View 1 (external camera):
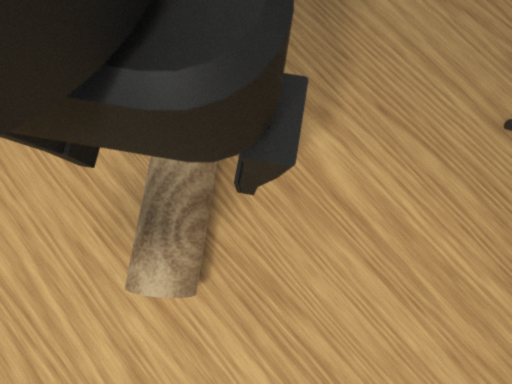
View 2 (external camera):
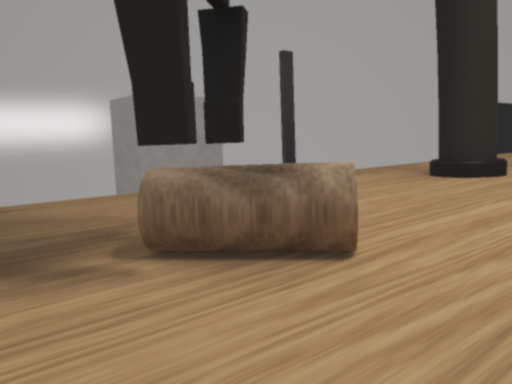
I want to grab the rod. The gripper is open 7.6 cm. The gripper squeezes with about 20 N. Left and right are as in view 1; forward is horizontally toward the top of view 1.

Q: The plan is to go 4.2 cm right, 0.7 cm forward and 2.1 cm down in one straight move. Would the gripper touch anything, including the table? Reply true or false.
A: true
